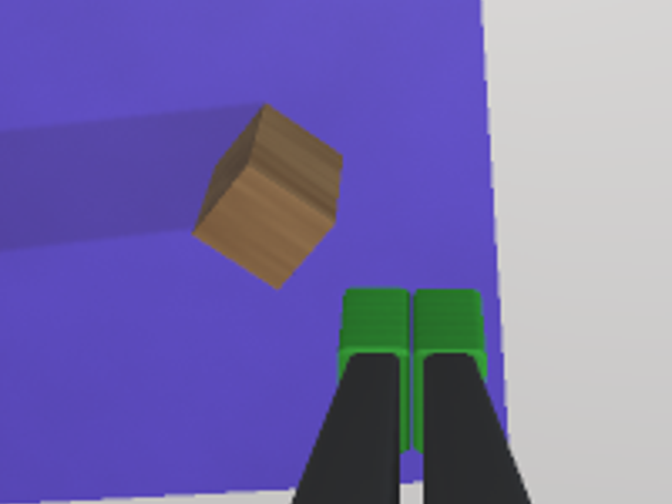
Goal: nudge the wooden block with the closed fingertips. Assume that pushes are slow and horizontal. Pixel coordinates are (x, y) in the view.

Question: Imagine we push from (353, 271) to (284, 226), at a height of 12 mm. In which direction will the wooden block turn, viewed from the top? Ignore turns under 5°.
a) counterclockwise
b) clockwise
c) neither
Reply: b
